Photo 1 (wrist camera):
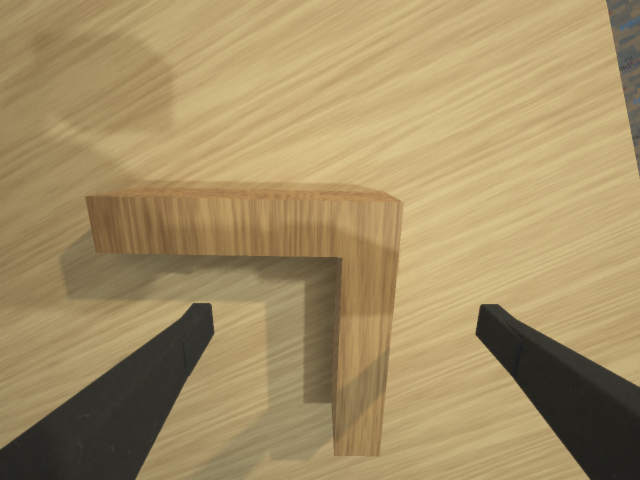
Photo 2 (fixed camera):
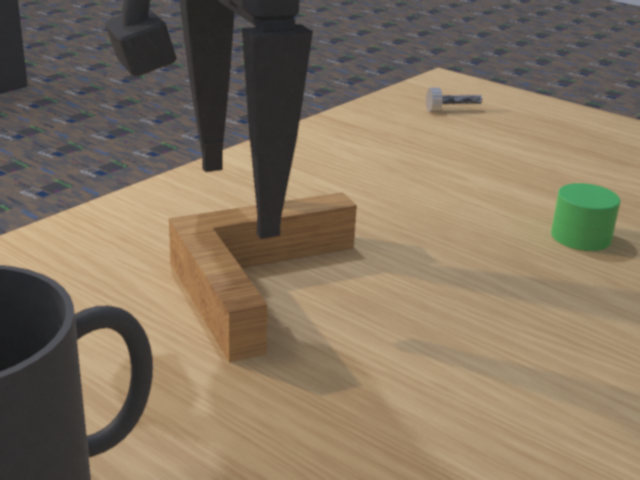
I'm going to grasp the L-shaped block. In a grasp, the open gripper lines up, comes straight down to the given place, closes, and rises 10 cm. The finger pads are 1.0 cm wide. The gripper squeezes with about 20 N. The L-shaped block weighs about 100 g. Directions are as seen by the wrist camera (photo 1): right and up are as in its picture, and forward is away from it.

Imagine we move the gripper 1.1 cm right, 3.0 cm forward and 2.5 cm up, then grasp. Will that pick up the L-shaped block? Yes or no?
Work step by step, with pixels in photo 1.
Open fingertips: (261, 246) and (467, 247)
Their height above the table: 1.5 cm
Way in: a finger hits the L-shaped block at (251, 246).
Answer: No
